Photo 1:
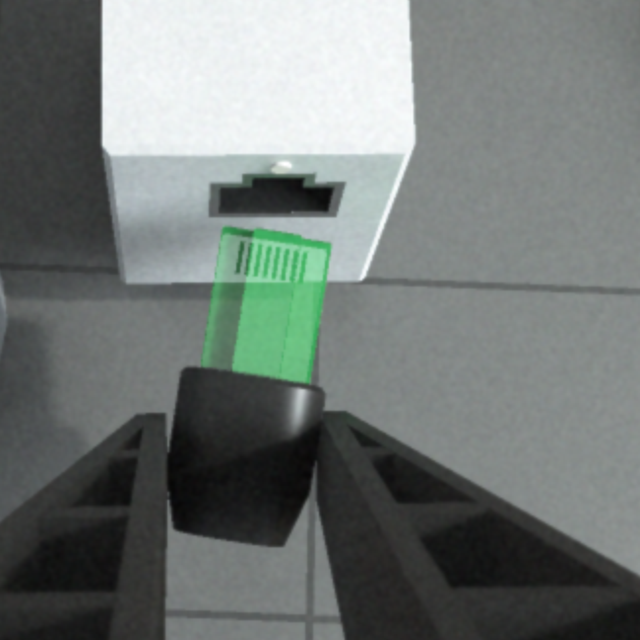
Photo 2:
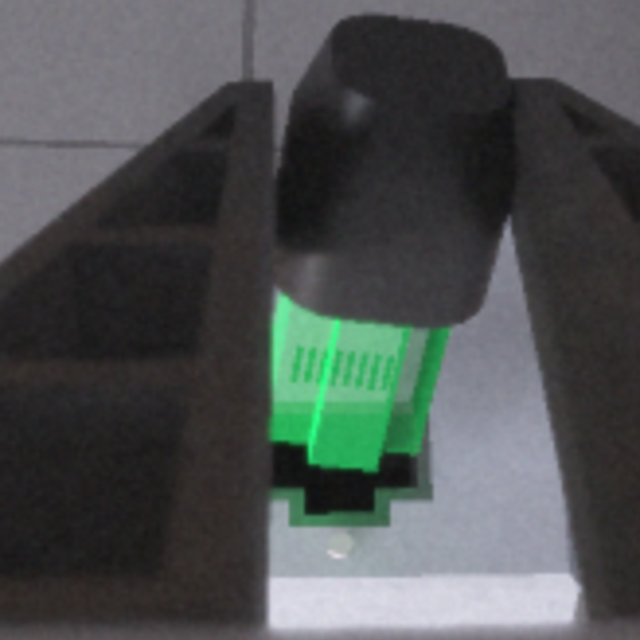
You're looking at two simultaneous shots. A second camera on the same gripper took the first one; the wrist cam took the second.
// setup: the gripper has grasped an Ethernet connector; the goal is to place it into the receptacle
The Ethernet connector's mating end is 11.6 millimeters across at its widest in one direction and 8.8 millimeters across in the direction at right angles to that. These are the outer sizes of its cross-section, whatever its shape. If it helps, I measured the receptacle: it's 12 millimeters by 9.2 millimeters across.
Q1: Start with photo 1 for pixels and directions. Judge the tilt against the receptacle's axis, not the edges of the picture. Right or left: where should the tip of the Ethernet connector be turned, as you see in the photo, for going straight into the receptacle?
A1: left
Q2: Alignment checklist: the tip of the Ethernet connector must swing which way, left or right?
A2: left
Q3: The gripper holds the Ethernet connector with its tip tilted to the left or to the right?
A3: The tip is tilted to the right.
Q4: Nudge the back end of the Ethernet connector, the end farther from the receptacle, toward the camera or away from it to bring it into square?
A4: Toward the camera
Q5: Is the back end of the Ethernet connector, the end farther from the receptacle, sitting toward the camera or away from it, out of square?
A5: Away from it
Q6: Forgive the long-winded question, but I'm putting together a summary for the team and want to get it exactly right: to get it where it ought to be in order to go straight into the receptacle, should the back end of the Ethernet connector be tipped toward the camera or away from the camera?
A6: Toward
